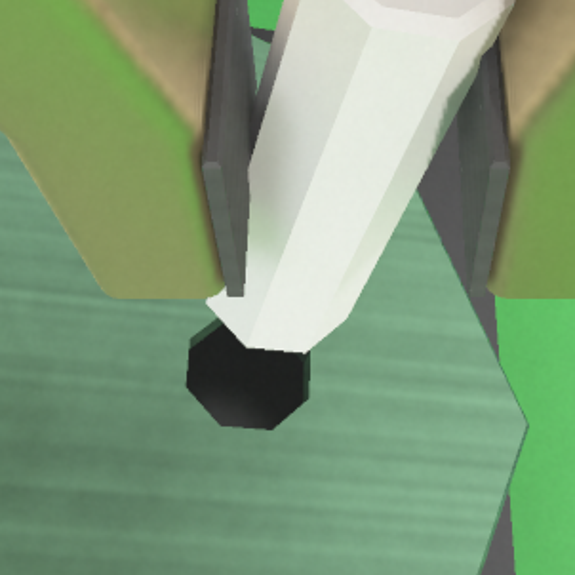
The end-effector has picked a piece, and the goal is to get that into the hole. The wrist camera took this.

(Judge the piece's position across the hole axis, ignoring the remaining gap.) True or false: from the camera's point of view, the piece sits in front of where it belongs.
True
